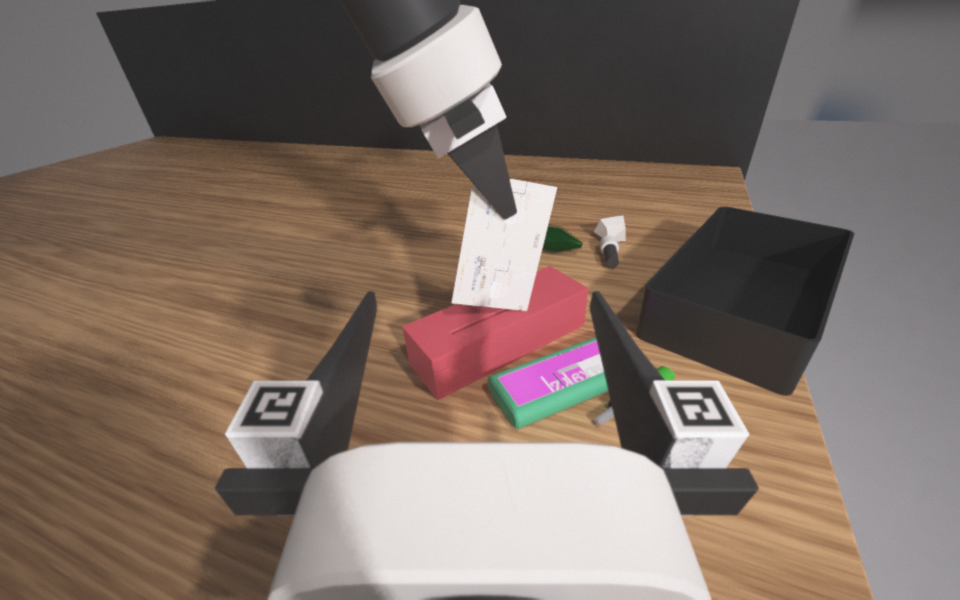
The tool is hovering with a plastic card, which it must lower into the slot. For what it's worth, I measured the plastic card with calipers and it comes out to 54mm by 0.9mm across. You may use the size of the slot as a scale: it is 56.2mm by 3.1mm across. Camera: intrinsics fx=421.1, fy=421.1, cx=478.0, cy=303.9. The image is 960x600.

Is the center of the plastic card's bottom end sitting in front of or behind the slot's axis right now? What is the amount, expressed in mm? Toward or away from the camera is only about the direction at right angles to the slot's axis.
2 mm behind
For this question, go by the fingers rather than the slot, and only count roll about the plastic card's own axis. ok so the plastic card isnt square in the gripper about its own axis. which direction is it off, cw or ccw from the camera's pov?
cw
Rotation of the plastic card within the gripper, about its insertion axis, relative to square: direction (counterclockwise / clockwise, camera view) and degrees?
clockwise, 2°
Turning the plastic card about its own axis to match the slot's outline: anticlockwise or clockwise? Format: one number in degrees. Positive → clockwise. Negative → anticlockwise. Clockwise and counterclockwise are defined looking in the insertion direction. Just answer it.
-23
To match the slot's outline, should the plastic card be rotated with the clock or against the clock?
against
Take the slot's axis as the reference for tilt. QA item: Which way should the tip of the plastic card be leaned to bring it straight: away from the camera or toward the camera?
The tip should be leaned 14° away from the camera.
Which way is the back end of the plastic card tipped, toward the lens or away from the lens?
Away from the lens
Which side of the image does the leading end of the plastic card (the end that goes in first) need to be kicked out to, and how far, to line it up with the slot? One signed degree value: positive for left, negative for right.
-14°
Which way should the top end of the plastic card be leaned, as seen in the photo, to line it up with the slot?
Left
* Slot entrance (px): [486, 317]
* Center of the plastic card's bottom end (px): [489, 307]
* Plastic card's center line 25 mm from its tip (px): [497, 272]
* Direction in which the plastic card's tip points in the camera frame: [-0.18, 0.92, 0.36]
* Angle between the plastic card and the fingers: 42°
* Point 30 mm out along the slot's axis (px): [484, 281]
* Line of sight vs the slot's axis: 53°
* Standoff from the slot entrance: 8 mm
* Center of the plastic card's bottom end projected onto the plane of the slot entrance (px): [490, 315]
